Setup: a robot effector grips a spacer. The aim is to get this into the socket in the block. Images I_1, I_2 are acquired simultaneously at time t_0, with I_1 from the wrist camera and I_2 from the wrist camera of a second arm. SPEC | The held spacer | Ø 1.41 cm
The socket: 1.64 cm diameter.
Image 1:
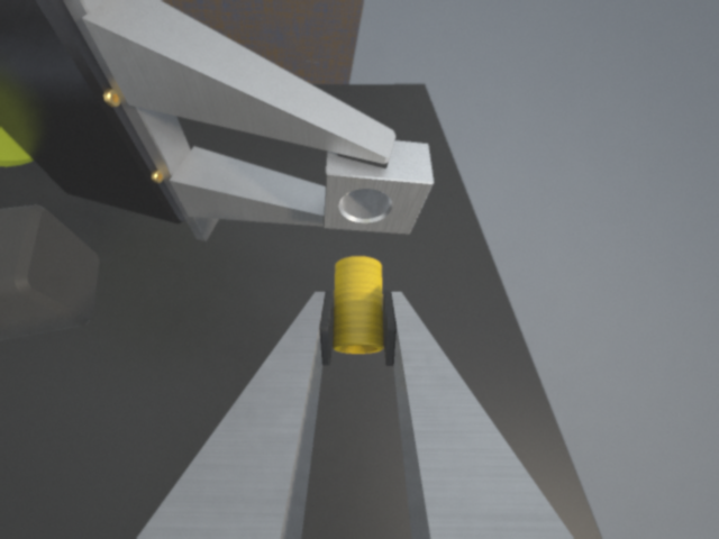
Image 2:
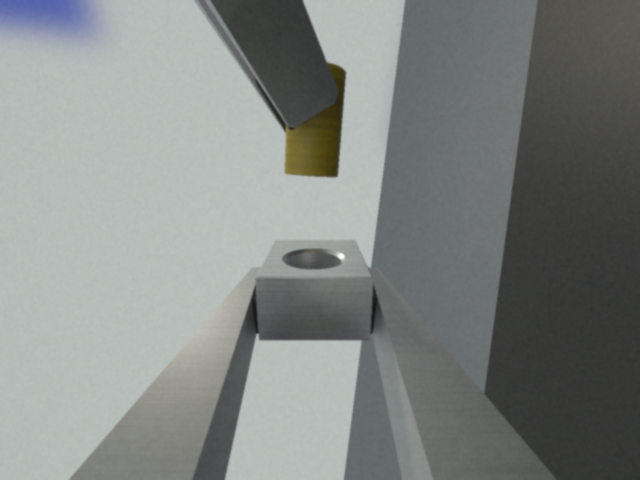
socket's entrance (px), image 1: (365, 206)
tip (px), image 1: (358, 266)
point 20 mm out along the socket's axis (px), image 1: (366, 257)
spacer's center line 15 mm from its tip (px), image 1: (358, 314)
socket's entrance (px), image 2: (313, 257)
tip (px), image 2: (311, 175)
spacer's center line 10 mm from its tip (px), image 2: (313, 134)
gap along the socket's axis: 23.8 mm
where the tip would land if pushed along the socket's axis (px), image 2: (311, 260)
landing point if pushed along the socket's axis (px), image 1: (358, 205)
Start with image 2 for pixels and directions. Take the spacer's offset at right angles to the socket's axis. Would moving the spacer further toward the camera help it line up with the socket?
No
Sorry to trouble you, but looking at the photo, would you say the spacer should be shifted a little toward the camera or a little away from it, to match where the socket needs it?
away
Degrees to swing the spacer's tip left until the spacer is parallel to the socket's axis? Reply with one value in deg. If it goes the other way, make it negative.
-4
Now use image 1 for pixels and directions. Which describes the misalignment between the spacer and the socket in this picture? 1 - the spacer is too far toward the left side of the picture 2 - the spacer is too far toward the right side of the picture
1
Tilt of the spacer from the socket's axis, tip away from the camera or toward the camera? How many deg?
toward, 4°
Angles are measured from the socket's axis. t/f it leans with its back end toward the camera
false
